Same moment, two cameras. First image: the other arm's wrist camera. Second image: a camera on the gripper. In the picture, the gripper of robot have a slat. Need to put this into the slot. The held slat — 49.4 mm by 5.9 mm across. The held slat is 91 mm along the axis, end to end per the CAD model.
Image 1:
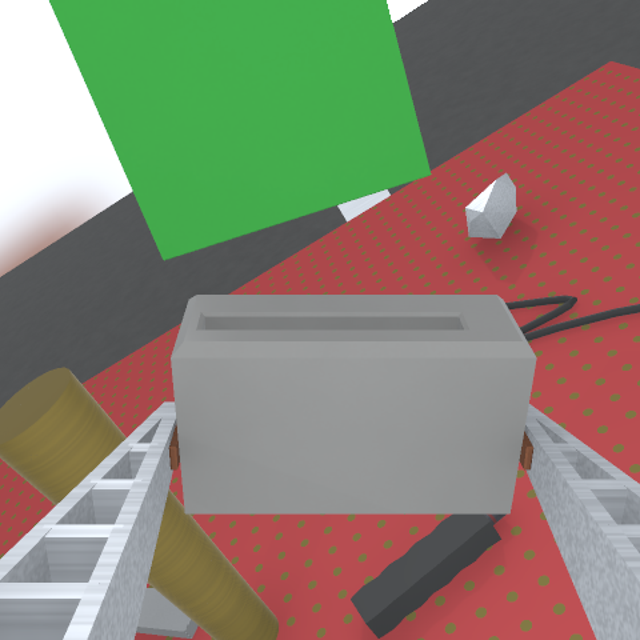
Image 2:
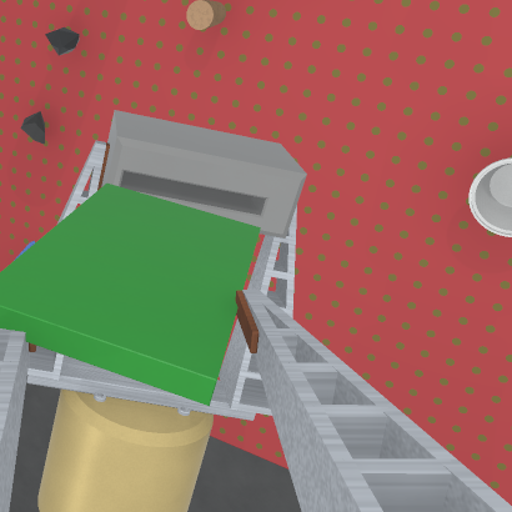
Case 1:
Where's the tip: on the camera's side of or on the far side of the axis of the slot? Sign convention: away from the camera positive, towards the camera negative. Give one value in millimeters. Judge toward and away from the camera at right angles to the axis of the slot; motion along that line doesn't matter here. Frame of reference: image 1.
0.0
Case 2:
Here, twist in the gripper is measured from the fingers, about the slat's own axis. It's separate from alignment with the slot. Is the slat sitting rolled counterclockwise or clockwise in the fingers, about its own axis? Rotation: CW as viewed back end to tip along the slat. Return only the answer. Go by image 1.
clockwise
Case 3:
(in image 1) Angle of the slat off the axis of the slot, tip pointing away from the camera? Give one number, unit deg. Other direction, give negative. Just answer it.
-1
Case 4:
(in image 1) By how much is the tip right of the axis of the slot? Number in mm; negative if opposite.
-7.2
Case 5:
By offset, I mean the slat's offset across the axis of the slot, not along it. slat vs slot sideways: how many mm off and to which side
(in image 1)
7.2 mm, left
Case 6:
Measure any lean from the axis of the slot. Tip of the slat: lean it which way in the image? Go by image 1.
Left
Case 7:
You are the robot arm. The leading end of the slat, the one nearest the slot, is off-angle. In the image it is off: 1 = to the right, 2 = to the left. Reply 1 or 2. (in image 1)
1
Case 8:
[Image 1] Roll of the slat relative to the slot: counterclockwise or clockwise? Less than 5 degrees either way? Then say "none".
none
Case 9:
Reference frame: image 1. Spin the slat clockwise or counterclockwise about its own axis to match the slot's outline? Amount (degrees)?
clockwise, 1 degree
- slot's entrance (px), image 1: (332, 320)
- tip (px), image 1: (294, 214)
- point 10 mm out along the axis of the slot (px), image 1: (333, 272)
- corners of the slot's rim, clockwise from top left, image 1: (204, 313), (458, 313), (465, 328), (200, 328)
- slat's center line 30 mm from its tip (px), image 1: (235, 44)
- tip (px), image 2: (179, 213)
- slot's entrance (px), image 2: (193, 194)
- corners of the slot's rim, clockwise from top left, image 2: (123, 171), (266, 199), (261, 216), (119, 188)
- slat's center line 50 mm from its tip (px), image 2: (139, 271)
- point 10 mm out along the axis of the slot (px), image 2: (197, 204)
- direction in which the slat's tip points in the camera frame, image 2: [0.29, -0.28, 0.91]
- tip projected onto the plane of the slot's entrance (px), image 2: (172, 189)
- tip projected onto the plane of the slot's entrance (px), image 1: (294, 320)
